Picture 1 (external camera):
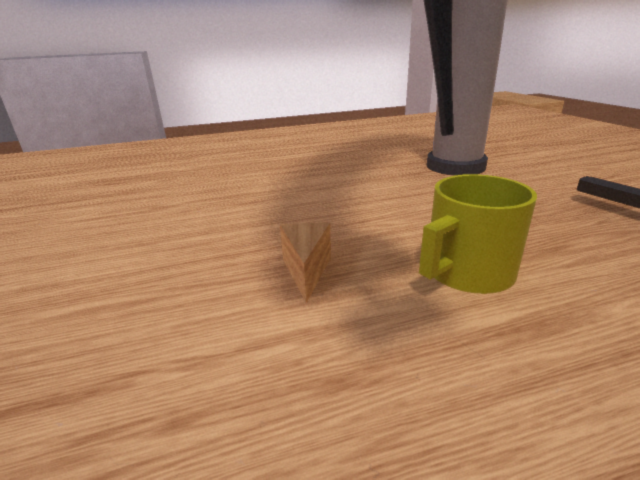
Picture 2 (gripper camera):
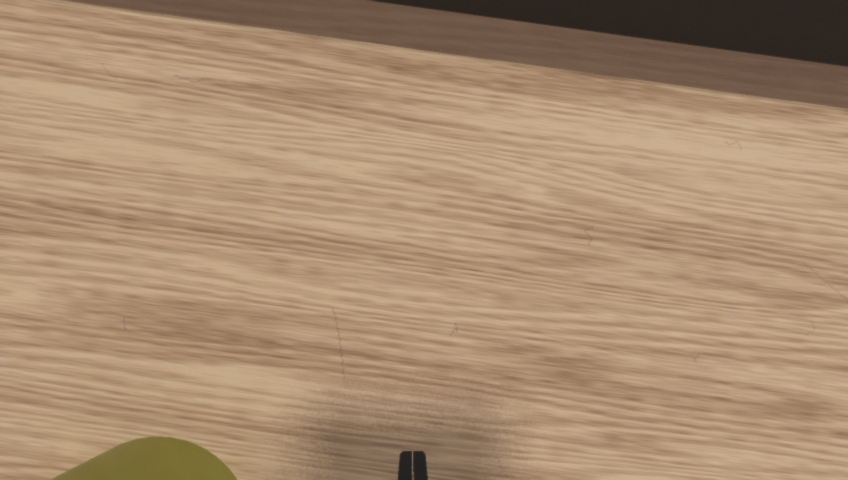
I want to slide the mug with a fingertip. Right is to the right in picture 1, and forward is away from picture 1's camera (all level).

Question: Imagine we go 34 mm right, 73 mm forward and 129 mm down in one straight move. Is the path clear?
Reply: No
